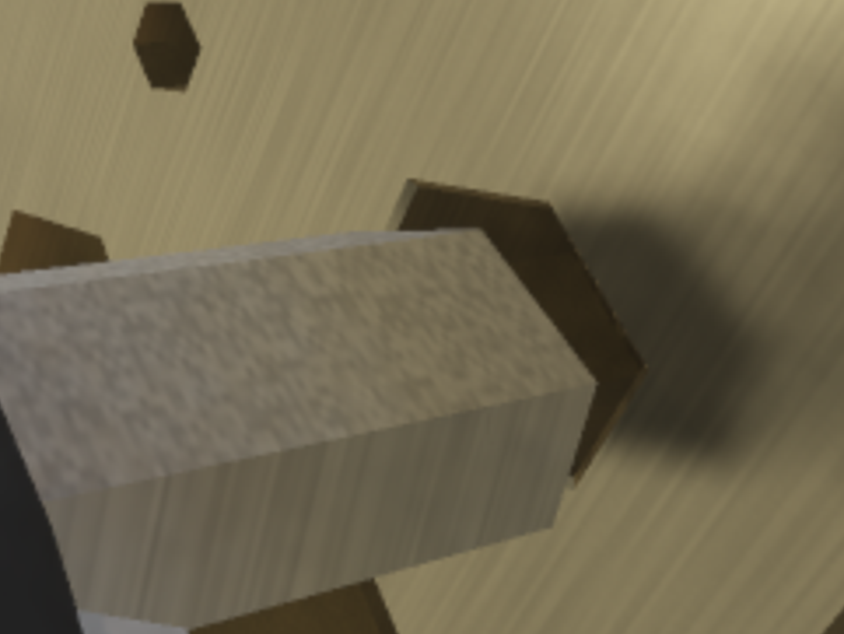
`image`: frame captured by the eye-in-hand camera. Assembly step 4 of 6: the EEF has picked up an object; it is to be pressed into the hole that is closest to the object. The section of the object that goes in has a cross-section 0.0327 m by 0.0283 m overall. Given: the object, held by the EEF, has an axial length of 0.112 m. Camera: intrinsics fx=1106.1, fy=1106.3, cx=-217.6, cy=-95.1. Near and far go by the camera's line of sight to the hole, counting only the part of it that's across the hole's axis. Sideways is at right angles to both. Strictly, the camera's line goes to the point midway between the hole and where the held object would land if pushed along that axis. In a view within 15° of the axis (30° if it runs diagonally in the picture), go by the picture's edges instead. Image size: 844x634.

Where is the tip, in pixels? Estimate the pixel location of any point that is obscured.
(449, 364)
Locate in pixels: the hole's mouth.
(484, 323)
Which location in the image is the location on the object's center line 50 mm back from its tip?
(65, 438)
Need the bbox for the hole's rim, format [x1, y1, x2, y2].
[370, 189, 628, 471]
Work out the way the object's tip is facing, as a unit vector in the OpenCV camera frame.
[0.93, 0.02, 0.37]
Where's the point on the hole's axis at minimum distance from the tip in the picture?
(402, 339)
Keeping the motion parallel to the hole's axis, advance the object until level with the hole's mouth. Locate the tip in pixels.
(533, 346)
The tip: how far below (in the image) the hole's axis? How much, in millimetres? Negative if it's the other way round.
3.4
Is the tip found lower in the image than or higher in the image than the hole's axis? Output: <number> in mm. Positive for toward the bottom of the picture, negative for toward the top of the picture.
3.4
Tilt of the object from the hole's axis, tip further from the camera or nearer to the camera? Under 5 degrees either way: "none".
none
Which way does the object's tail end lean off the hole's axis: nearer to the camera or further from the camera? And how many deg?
Nearer, 1 degree
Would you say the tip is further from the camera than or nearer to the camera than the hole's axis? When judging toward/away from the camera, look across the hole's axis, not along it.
Nearer
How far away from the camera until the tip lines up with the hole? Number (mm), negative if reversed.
4.8
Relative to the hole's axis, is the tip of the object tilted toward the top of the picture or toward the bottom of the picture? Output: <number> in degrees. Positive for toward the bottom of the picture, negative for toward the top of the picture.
1
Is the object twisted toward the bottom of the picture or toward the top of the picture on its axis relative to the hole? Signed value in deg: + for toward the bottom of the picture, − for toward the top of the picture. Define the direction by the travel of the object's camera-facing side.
-11
